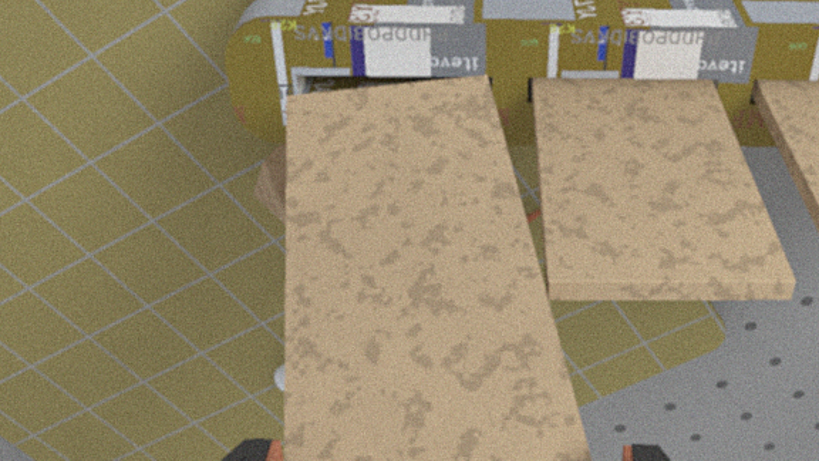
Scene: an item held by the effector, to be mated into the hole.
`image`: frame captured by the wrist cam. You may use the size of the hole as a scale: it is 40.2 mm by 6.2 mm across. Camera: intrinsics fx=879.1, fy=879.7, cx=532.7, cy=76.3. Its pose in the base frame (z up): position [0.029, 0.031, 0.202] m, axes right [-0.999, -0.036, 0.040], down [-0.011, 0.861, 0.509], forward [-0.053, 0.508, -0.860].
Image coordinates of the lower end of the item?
(389, 92)
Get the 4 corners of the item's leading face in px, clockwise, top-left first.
(286, 95), (487, 74), (487, 90), (289, 111)
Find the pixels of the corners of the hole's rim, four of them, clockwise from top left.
(295, 74), (492, 77), (492, 102), (298, 100)
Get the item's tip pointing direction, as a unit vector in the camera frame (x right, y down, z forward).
[-0.21, -0.62, 0.76]
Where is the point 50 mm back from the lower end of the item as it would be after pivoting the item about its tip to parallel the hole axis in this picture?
(354, 274)
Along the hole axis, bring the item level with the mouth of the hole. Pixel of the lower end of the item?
(395, 63)
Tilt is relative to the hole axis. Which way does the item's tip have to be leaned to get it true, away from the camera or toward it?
Away
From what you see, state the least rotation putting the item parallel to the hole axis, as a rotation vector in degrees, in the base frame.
[8, 10, 0]
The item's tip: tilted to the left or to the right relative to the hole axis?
left
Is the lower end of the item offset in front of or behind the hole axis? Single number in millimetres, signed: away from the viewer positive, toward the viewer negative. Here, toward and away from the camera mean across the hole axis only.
-6.1
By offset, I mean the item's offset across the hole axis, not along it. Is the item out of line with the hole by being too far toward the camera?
Yes
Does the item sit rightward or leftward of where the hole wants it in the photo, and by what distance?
Leftward, 1.0 mm
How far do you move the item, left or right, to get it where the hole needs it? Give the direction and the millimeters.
1.0 mm right
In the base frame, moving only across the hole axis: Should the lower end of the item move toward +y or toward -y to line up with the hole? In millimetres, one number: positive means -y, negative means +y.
-6.1
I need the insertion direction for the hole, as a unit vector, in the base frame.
[0.00, 0.00, -1.00]
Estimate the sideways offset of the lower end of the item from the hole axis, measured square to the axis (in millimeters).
6.1 mm
